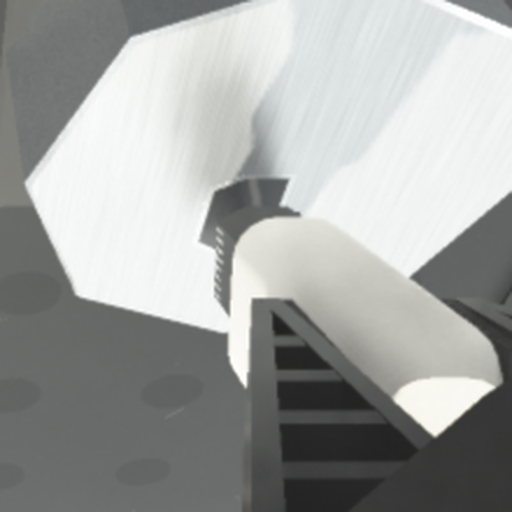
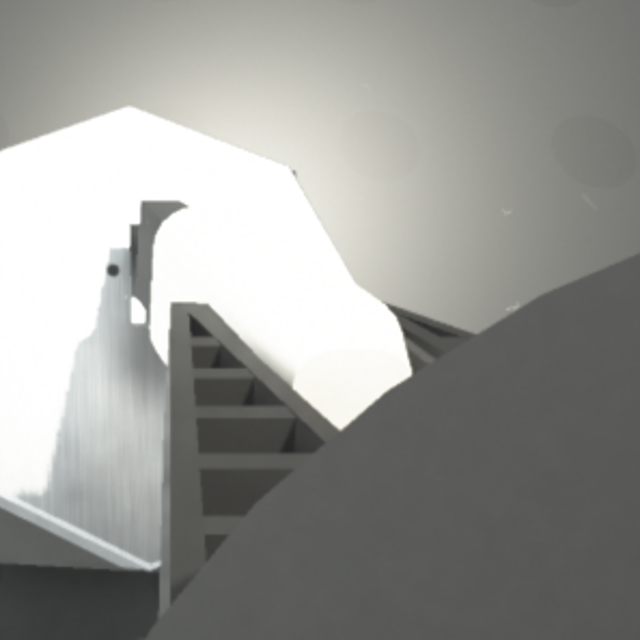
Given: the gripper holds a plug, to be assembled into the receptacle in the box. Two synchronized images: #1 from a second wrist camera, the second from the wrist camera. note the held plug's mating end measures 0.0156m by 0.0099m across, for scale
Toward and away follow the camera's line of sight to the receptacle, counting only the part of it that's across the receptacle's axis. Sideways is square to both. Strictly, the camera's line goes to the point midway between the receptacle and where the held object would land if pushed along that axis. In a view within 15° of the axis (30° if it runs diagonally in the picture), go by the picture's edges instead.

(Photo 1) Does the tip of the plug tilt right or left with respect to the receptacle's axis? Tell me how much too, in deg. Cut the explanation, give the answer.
left, 9.3°
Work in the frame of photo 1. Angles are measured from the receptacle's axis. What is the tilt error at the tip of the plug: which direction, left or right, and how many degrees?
Left, 9.3°
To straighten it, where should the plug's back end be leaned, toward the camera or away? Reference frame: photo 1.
It should be leaned away from the camera.
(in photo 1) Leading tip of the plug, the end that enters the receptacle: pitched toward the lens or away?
Away
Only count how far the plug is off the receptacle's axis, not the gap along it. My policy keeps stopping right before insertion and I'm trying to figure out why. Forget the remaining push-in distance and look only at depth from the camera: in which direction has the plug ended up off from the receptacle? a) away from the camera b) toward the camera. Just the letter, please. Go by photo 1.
a
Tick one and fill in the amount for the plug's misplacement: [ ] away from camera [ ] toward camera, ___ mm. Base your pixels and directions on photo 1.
Away from camera, 2 mm
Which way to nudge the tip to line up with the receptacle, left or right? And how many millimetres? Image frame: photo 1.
right, 1 mm
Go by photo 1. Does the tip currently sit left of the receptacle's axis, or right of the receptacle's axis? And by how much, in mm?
left, 1 mm
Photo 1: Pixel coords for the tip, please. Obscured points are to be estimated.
(249, 258)
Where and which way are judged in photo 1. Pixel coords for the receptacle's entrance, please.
(240, 216)
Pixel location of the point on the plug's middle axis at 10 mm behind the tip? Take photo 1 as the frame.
(270, 281)
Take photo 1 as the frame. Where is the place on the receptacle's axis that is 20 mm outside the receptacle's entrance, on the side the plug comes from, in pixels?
(280, 331)
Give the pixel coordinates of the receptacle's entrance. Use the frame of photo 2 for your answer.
(164, 272)
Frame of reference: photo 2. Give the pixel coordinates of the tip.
(169, 248)
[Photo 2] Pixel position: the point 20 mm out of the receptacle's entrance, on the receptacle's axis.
(191, 233)
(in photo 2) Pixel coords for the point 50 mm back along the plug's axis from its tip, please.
(307, 389)
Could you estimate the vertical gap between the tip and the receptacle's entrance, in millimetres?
6 mm
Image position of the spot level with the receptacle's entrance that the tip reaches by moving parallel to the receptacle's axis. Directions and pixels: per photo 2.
(162, 259)
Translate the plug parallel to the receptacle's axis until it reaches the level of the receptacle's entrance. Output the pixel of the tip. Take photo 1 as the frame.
(238, 226)
